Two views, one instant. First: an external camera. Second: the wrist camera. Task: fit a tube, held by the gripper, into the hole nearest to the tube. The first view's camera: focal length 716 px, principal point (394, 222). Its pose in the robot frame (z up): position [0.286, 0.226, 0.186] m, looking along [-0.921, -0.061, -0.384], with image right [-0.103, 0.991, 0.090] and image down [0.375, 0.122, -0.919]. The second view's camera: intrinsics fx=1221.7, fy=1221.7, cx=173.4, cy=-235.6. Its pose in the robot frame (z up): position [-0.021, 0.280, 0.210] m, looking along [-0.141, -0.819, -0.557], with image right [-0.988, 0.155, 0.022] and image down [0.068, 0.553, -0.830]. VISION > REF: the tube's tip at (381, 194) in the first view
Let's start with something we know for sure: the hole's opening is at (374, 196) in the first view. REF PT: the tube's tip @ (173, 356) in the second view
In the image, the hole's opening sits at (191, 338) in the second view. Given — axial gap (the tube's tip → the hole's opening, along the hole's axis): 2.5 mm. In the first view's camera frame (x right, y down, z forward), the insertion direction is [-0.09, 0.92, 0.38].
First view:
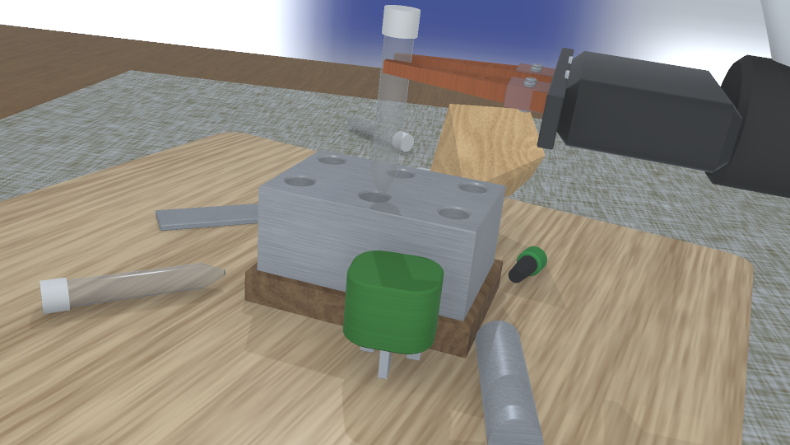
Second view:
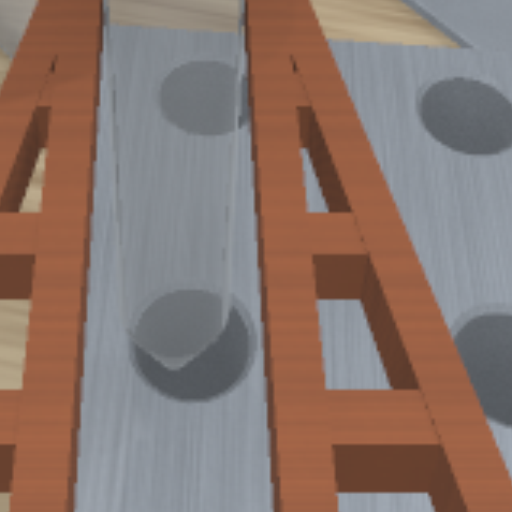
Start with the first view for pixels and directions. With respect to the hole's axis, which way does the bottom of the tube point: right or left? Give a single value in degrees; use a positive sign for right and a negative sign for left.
-1

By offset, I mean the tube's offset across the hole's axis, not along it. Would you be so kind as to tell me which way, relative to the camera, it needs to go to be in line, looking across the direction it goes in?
Away from the camera

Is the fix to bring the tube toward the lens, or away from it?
Away from the lens, 3 mm.

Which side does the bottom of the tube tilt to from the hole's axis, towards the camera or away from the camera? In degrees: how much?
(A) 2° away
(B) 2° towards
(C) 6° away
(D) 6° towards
A

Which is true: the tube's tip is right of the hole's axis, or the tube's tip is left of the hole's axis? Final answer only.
Right

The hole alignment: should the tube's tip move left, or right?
Left
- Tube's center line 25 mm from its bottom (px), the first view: (387, 145)
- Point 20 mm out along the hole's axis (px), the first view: (378, 157)
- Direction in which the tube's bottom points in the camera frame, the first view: [-0.11, 0.91, 0.41]
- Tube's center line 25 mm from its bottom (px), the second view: (173, 237)
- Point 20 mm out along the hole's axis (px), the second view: (197, 242)
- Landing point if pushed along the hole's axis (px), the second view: (173, 367)
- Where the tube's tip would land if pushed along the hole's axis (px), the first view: (380, 199)
